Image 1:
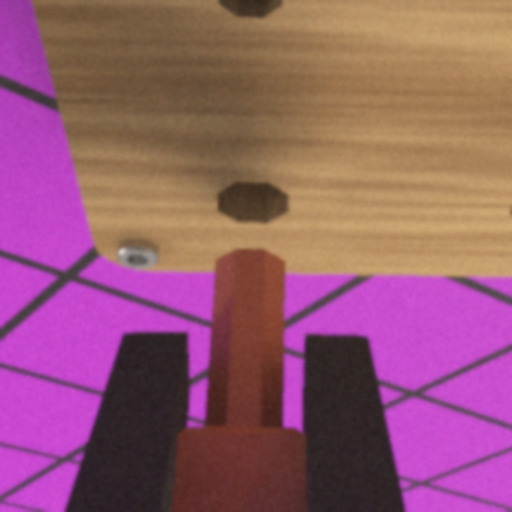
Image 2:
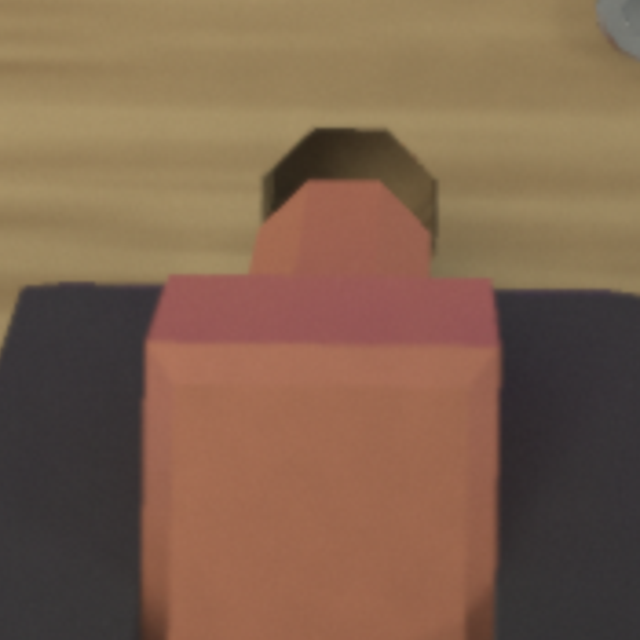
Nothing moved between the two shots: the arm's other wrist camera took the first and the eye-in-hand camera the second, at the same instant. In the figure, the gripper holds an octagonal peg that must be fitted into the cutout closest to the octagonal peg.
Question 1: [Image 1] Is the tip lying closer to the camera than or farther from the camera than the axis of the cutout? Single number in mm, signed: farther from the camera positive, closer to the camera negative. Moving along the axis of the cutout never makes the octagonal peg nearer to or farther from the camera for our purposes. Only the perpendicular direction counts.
0.1
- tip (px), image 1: (250, 265)
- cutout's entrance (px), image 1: (252, 203)
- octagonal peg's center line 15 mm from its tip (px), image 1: (245, 399)
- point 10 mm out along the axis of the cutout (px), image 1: (249, 280)
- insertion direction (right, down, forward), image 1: [0.00, -0.74, 0.67]
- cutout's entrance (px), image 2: (348, 215)
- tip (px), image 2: (343, 263)
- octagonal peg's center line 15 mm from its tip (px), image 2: (332, 381)
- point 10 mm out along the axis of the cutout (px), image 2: (342, 279)
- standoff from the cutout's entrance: 8.0 mm
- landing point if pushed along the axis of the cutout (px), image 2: (347, 213)
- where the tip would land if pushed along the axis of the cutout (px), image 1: (252, 204)
